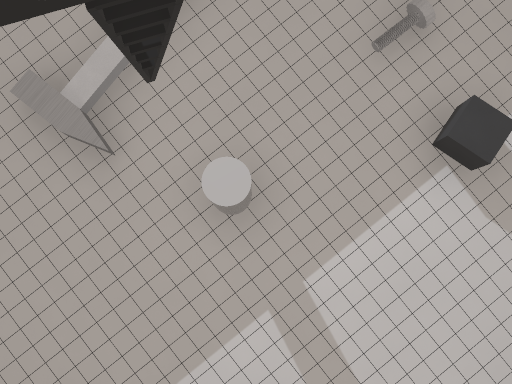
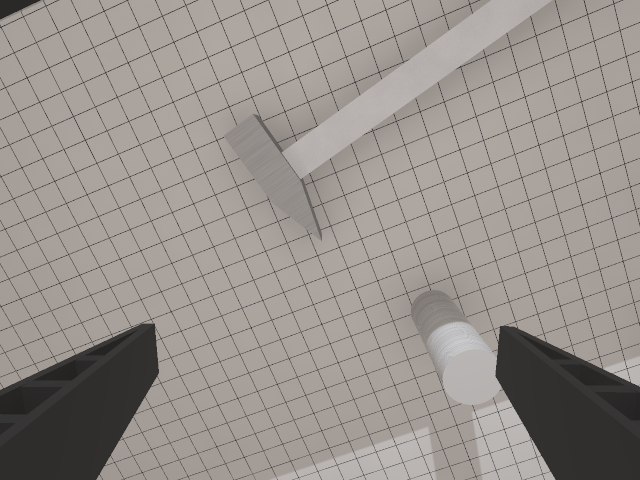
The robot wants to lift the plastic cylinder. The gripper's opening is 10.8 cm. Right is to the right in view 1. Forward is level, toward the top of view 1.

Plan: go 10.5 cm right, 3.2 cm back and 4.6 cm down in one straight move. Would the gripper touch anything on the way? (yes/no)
no
